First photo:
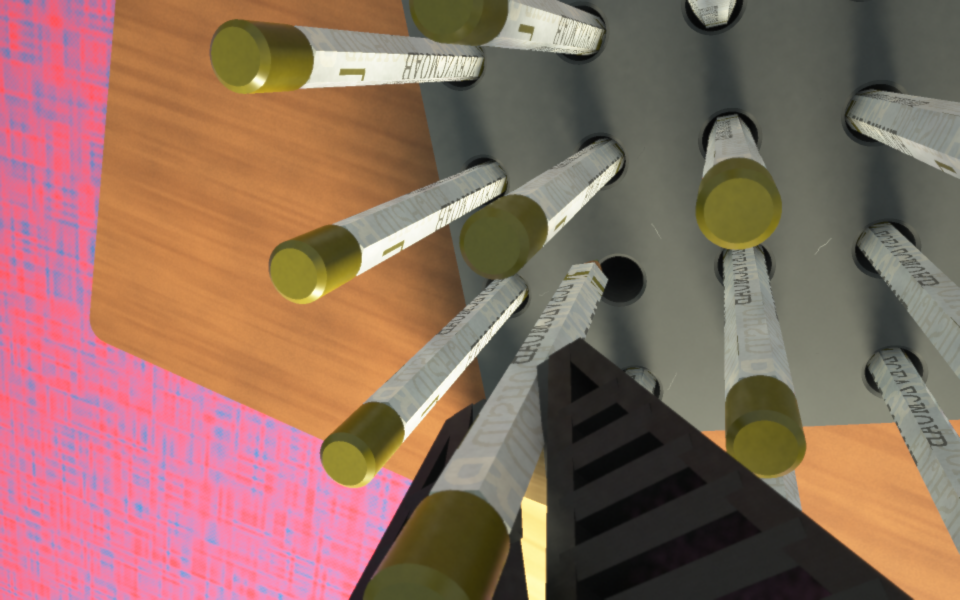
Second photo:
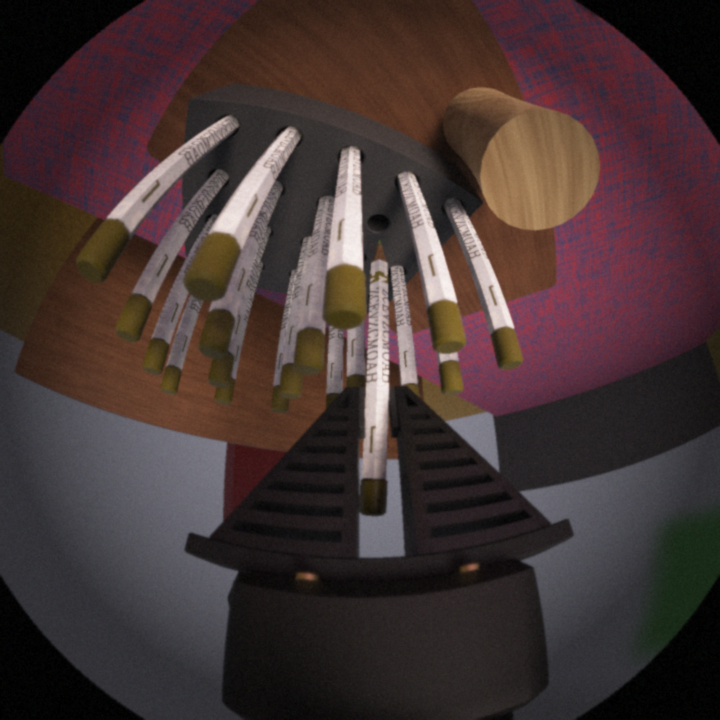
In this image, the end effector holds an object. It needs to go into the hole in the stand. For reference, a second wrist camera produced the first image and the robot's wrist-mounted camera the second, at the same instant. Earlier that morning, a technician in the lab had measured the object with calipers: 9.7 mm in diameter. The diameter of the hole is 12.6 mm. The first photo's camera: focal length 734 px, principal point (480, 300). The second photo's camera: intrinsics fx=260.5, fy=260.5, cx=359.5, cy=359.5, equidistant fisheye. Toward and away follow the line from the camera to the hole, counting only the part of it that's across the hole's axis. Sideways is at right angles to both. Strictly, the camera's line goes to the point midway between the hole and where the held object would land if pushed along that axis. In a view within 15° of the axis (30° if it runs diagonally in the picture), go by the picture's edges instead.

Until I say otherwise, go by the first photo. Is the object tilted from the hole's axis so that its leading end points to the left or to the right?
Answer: Left

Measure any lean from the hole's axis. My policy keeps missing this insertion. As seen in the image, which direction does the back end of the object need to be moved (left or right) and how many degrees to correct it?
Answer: Left, 1.7 degrees

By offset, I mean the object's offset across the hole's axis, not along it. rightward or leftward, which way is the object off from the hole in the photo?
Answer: leftward

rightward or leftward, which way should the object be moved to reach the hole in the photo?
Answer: rightward

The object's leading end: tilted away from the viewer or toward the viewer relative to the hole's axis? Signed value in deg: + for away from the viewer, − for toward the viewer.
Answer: 2.9

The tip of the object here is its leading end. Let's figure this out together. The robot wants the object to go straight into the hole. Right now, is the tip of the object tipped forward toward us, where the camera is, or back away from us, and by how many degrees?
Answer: Back away from us, 2.9 degrees.

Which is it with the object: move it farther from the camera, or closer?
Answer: Move it farther from the camera, 3.4 mm.

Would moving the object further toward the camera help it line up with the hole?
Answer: No

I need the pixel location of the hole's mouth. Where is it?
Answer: (618, 280)

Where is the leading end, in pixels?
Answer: (596, 261)

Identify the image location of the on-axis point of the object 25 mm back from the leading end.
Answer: (584, 285)

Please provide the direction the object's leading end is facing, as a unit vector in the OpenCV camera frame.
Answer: [0.25, -0.26, 0.93]

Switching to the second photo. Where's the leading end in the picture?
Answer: (379, 240)

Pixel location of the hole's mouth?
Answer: (378, 223)

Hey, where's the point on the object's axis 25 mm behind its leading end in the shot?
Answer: (379, 270)

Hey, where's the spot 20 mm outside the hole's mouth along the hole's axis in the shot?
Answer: (380, 245)

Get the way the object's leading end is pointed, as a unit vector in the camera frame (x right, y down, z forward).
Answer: [0.05, -0.90, 0.43]

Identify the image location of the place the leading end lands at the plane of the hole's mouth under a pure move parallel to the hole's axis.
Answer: (378, 234)

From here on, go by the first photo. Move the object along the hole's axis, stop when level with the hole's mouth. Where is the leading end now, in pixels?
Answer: (599, 256)

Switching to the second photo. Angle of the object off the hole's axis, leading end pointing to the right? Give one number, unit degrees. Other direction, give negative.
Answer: 3.3
